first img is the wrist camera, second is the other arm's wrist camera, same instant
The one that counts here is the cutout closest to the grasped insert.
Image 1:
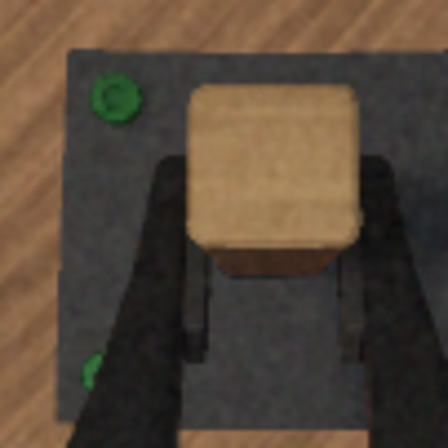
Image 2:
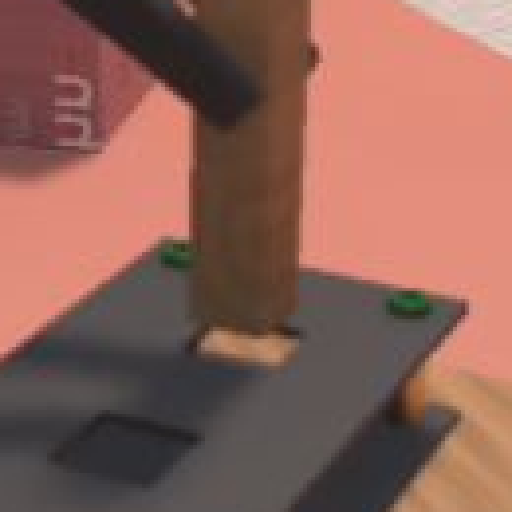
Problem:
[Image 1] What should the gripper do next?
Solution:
It's lined up and straight, so guide it straight in.
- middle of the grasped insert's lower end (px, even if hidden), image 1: [273, 228]
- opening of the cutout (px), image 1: [274, 227]
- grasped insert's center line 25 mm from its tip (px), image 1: [273, 211]
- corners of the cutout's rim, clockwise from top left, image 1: [219, 174], [328, 174], [329, 279], [218, 279]
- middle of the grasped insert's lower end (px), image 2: [242, 315]
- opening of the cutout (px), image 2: [244, 340]
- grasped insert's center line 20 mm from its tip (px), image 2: [248, 148]
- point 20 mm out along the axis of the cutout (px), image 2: [248, 174]
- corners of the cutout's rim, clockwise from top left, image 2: [176, 349], [221, 310], [310, 331], [268, 371]
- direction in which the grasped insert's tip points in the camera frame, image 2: [-0.03, 0.92, 0.38]
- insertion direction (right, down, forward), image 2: [-0.02, 0.92, 0.38]
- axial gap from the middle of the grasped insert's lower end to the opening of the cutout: 3 mm
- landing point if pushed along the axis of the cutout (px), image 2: [242, 339]
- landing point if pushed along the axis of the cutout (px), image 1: [274, 230]
